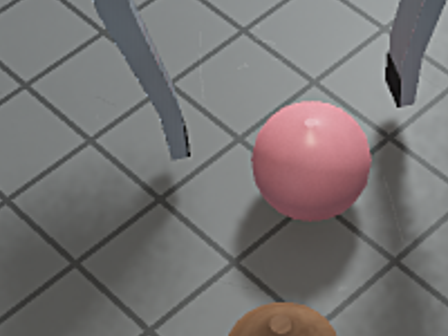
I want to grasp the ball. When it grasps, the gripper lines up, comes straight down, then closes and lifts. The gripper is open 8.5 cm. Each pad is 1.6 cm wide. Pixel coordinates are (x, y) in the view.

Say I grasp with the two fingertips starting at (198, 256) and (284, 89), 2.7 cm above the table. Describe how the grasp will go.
A finger catches its edge, and pushes it aside.
